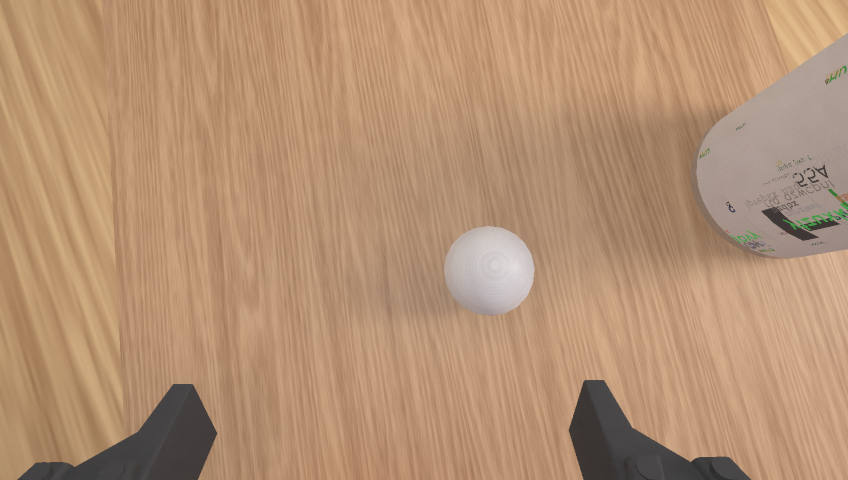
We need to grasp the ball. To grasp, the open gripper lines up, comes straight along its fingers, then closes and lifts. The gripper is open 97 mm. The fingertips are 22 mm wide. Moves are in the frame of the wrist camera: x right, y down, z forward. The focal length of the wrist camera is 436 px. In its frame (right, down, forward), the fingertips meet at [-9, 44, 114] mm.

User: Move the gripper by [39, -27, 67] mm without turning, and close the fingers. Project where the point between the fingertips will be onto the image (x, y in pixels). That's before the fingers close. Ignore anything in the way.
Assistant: [495, 281]

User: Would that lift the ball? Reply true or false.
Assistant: true
